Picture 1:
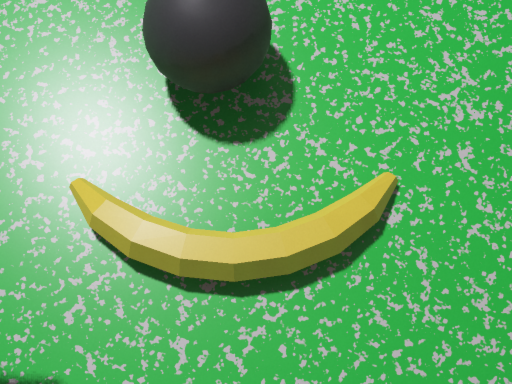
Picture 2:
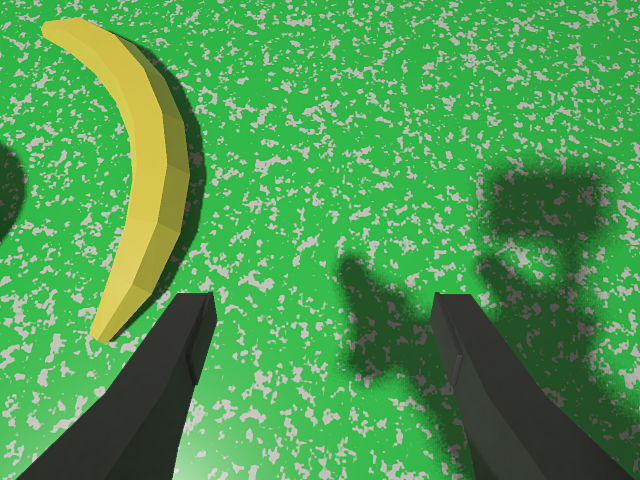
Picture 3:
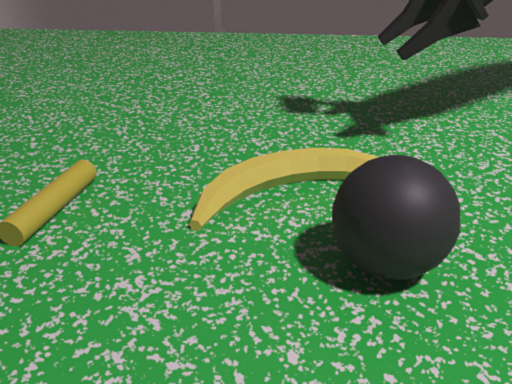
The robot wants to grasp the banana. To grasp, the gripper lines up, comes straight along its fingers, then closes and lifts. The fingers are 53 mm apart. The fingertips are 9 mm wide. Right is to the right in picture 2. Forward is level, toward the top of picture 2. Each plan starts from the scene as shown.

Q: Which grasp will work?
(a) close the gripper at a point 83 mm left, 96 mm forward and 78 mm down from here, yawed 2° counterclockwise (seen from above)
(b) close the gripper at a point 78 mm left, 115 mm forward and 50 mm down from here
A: (a)
